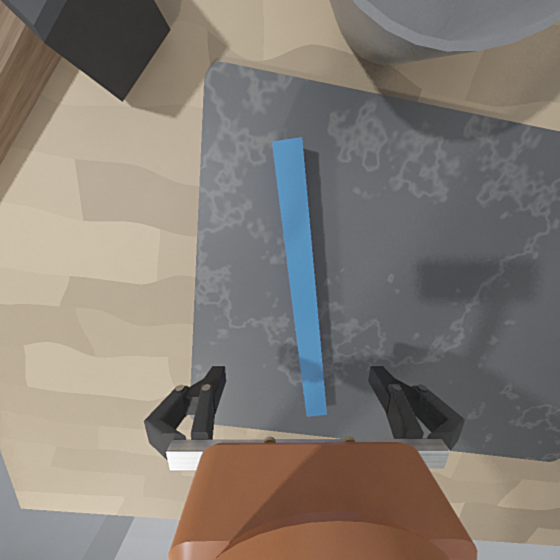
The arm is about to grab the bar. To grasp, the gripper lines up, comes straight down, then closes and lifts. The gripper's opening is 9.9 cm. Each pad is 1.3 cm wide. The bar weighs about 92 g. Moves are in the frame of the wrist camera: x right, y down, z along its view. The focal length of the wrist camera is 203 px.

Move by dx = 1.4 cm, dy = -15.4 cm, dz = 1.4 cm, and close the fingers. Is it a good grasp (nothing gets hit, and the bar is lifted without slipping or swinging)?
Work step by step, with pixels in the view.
Open fingertips: (249, 162) and (380, 163)
Their height above the table: 0.8 cm
Way in: clear.
The fingers overlap it by 1.2 cm from their tips.
Width at the pads: 2.1 cm
Once gripped, the pads press on it head-on.
Weight: about 92 g
Center of mass: (303, 300), 11.2 cm horizontally from the middle of where it's gripped
The pads can hold that.
Answer: Yes

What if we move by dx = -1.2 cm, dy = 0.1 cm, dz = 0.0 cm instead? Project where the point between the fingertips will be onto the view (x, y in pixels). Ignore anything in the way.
(280, 376)

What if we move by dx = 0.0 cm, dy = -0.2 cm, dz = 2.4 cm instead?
(295, 357)

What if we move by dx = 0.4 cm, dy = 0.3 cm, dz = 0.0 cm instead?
(302, 378)

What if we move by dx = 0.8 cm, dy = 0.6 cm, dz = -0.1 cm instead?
(309, 382)

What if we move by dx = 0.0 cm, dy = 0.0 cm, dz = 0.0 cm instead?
(297, 373)

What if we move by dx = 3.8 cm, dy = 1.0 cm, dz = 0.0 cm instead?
(353, 387)

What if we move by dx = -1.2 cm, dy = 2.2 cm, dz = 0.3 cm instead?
(280, 402)

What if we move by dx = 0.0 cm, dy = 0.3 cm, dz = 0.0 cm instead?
(297, 377)
